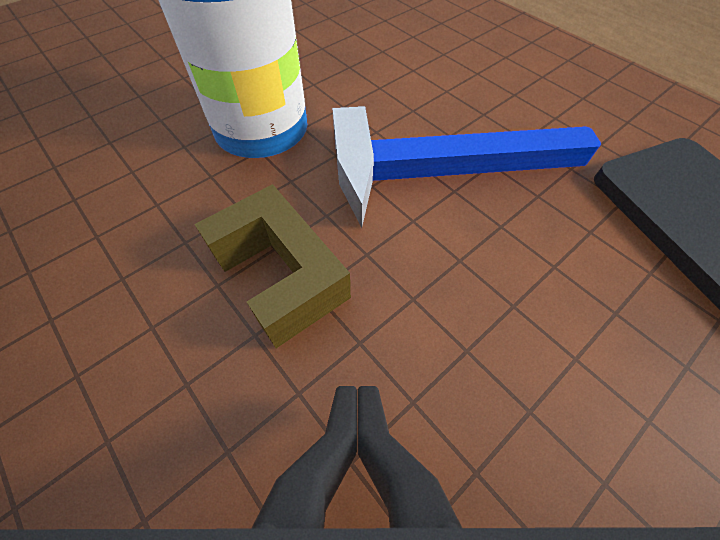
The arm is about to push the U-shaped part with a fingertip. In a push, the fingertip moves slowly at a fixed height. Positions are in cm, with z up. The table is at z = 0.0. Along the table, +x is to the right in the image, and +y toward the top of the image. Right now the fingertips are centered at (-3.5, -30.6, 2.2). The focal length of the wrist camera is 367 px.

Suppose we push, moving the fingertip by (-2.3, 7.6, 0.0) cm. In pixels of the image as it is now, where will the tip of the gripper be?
(313, 243)

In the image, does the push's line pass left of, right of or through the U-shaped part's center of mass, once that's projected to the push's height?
Right of it

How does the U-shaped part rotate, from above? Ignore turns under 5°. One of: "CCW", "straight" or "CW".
CCW
